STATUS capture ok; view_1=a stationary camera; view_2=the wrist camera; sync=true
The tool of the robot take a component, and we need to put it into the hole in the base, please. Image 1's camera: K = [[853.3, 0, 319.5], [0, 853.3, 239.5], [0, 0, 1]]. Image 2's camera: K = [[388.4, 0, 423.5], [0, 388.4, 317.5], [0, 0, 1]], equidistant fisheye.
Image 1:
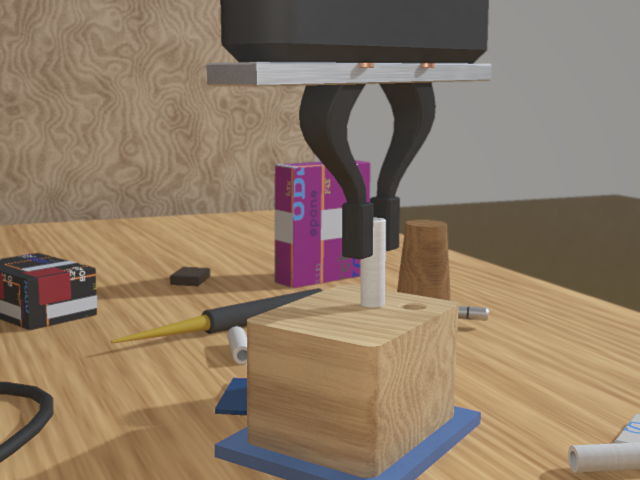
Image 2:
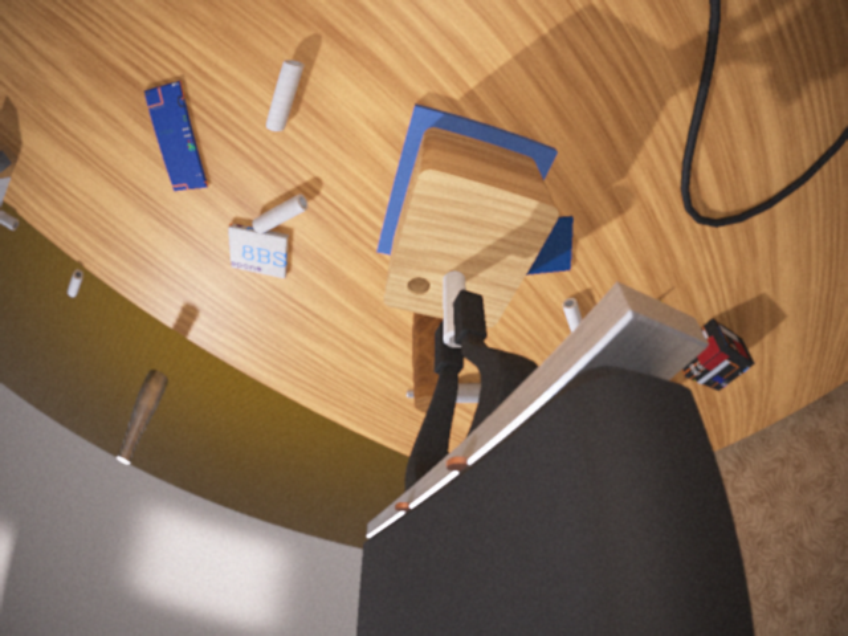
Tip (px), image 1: (372, 304)
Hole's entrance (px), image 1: (412, 306)
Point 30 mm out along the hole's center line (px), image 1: (416, 215)
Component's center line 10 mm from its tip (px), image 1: (372, 274)
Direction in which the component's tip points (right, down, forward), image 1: [0.01, 0.98, 0.19]
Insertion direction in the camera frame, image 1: [-0.01, 0.98, 0.19]
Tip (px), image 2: (454, 279)
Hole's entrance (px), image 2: (419, 286)
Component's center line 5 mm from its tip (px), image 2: (454, 289)
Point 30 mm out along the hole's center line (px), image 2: (414, 351)
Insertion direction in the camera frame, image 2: [0.04, -0.73, 0.68]
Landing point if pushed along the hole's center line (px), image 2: (454, 278)
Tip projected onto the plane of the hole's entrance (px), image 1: (372, 305)
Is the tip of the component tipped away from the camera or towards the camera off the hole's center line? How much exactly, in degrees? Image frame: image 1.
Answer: 1° away
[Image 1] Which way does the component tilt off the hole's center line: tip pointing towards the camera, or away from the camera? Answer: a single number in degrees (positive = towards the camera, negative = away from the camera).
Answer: -1
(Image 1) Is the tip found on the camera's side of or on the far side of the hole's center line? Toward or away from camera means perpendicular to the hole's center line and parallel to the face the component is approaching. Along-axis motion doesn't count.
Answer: Camera's side
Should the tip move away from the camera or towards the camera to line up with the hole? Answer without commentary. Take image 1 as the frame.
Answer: Away
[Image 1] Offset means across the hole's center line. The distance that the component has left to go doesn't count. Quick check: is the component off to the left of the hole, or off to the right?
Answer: It's off to the left.
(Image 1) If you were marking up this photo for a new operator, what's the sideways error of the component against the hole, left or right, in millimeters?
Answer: Left, 13 mm
